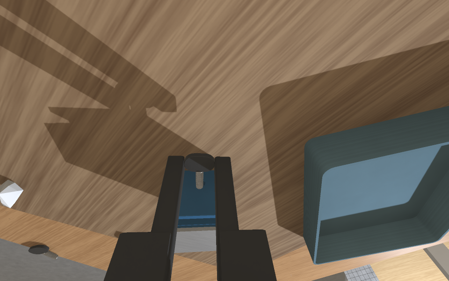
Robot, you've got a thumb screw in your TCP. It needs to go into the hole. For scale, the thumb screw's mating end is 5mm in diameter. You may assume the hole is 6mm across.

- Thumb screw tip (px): [199, 186]
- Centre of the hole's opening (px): [200, 182]
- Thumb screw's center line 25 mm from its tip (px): [199, 159]
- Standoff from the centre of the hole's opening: 8.2 mm
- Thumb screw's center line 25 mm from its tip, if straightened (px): [199, 159]
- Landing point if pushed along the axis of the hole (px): [199, 193]

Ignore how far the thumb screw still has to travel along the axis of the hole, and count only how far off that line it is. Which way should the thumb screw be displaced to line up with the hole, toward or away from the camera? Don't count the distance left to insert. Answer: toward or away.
away

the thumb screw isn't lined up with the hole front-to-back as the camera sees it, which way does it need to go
back, away from the camera
